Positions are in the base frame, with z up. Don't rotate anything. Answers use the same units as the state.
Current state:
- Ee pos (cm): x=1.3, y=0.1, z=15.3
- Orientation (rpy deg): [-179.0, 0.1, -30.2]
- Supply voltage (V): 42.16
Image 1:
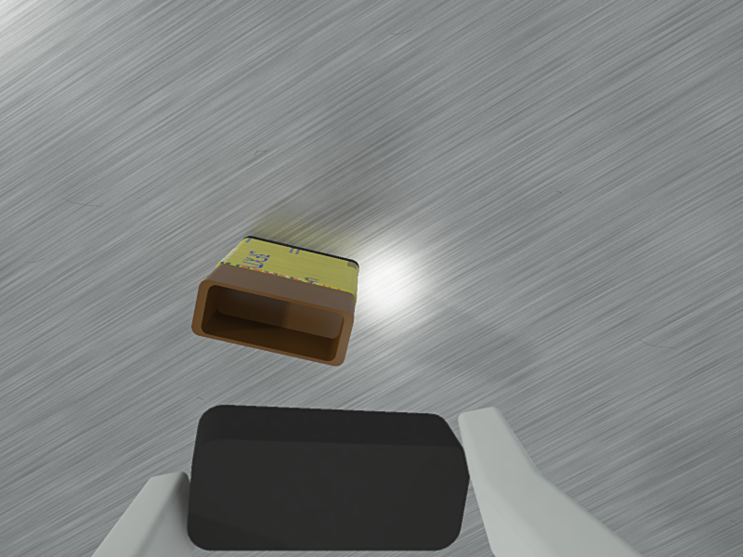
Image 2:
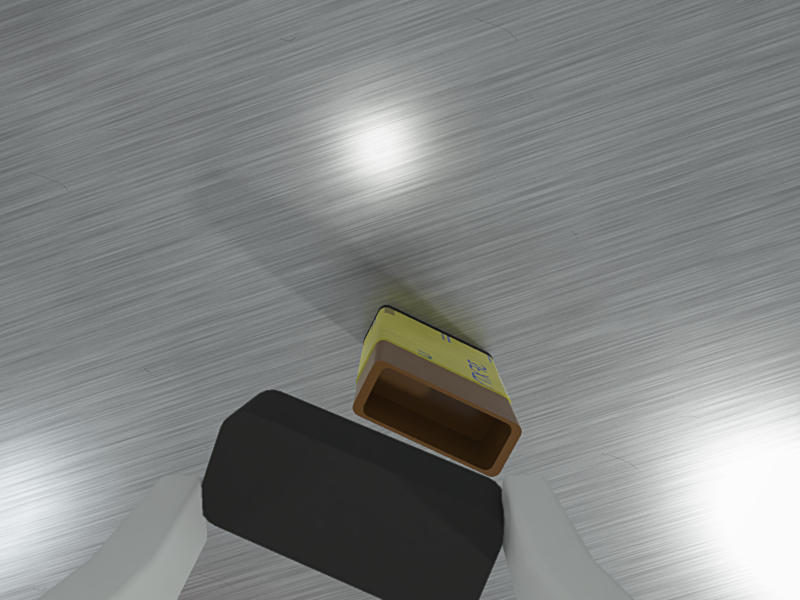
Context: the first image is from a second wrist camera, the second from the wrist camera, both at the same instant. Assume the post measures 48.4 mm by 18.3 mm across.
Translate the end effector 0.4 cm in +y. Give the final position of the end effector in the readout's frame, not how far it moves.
x=1.3, y=0.5, z=15.3
